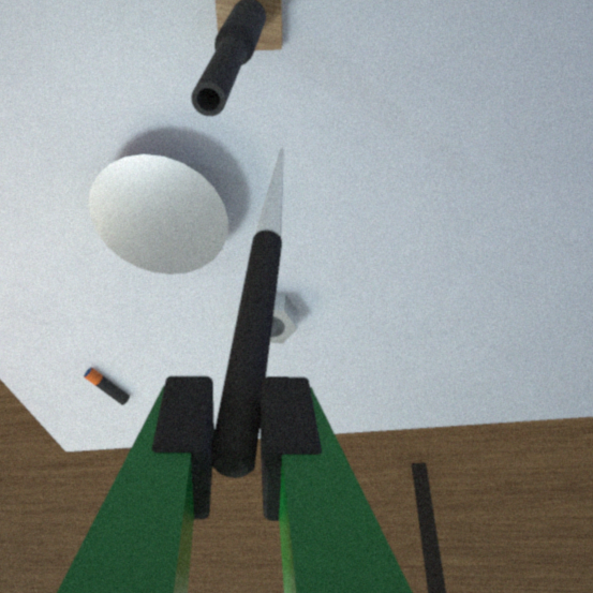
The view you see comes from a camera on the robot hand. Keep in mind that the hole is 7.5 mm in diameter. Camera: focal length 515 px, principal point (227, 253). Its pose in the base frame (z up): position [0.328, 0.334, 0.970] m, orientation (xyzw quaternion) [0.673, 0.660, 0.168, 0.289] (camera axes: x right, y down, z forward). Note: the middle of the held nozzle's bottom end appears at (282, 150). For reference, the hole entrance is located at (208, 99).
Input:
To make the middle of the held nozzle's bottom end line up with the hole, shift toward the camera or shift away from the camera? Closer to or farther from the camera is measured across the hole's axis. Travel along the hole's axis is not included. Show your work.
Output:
Tip at (282, 150), hole at (208, 99)
Gap along the axis ≈ 3.1 mm
Pushed straight in, it lands at (282, 145)
Its miss has a component of 21.4 px away from the camera
Scale that way ≈ 2.92 px/mm
Offset = 21.4 / 2.92 = 7.3 mm
Final answer: toward
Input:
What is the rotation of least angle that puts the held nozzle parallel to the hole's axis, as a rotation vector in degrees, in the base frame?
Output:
[0, 0, 0]
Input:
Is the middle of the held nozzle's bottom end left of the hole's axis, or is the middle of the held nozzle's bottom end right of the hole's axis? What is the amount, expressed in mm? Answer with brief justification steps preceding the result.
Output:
Tip at (282, 150), hole at (208, 99)
Gap along the axis ≈ 3.1 mm
Pushed straight in, it lands at (282, 145)
Its miss has a component of 84.5 px right
Scale that way ≈ 3.12 px/mm
Offset = 84.5 / 3.12 = 27.1 mm
Final answer: 27.1 mm right
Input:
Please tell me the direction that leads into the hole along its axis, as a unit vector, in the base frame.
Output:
[0.00, 0.00, -1.00]
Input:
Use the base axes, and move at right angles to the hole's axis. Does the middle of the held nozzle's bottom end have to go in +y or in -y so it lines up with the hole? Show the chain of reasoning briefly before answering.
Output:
Move right ≈ -27.1 mm, along [0.33, 0.95, 0.00]
Move away from the camera ≈ -7.3 mm, along [0.95, -0.33, 0.00]
y: -27.1 × 0.95 + -7.3 × -0.33 = -23.3 mm
Final answer: -y
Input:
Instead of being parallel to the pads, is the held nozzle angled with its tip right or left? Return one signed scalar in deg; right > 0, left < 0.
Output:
8
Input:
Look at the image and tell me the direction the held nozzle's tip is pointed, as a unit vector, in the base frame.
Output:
[0.00, 0.00, -1.00]
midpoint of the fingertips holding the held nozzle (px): (237, 408)
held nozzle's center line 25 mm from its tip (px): (275, 190)
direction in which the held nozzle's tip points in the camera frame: [0.16, -0.61, 0.78]
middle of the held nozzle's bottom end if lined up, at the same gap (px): (206, 103)
